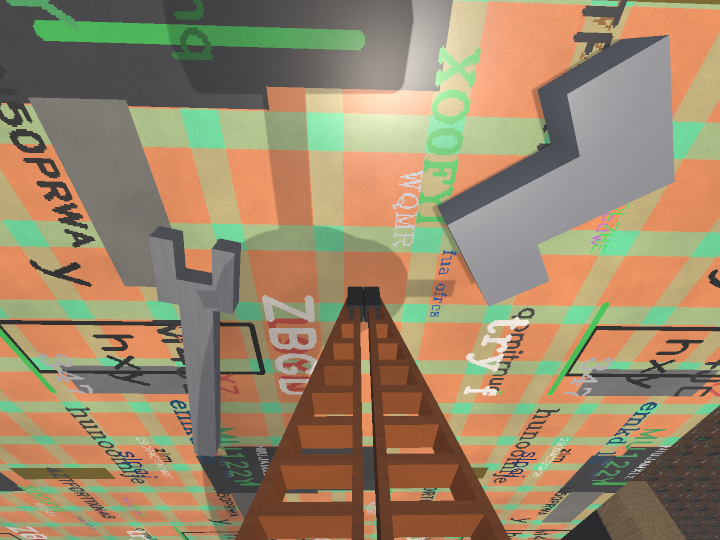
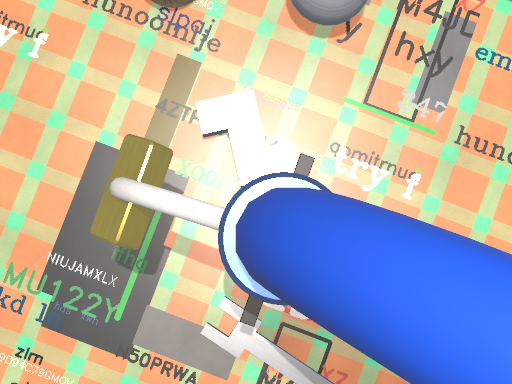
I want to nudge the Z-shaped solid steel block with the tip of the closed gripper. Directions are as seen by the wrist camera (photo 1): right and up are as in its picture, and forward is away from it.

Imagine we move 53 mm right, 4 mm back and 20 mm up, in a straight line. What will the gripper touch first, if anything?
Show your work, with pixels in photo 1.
Path of the gripper's tip: [363, 294] to [478, 250]
Height above the table: 11 mm to 3 mm
After 40 mm, a finger hits the Z-shaped solid steel block at [472, 272].
Answer: The Z-shaped solid steel block

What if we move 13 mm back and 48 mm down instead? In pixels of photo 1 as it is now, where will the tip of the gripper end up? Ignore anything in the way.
[363, 407]

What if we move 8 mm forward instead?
[363, 292]

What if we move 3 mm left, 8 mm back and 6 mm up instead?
[357, 281]

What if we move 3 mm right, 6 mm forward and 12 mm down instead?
[369, 318]
